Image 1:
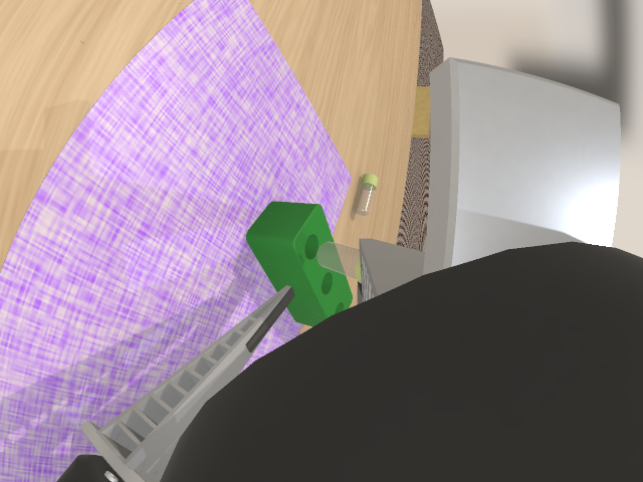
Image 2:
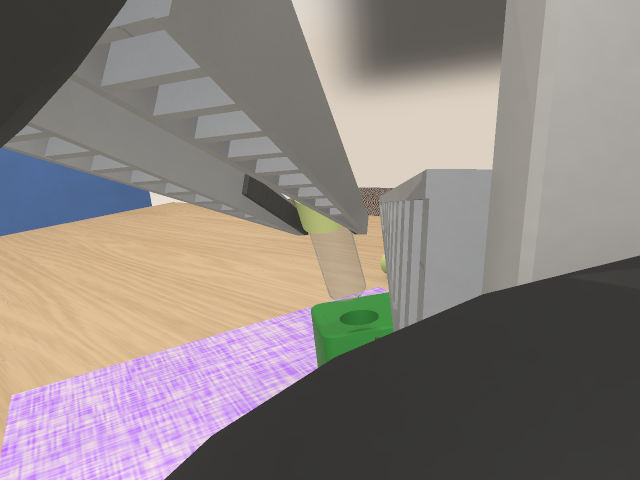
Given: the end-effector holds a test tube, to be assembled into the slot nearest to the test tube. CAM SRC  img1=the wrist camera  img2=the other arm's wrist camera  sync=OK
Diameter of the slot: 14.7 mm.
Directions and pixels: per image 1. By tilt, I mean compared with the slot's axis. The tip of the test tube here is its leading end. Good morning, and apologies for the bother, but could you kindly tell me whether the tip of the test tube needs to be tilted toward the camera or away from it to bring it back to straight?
Toward
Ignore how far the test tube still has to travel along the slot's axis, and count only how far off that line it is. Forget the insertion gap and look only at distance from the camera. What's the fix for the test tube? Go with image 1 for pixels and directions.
Move it away from the camera.
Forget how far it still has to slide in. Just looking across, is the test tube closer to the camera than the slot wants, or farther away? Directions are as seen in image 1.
closer
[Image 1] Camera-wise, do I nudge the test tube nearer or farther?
farther
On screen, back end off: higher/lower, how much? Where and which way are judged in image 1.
Lower, 6°
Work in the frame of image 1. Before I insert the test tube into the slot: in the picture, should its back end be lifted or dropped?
Lifted
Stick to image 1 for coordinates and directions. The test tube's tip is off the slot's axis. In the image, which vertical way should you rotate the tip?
Down
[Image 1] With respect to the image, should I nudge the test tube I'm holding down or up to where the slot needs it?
up
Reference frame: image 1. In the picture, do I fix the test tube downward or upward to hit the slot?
Fix it upward in the picture.
